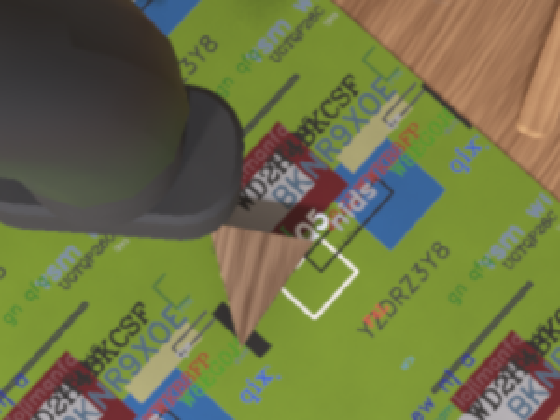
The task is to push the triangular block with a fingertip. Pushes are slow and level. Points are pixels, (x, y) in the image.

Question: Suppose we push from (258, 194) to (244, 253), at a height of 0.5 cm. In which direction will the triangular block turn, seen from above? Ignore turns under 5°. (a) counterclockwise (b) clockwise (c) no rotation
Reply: a

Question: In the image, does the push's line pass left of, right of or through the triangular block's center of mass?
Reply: Left of it
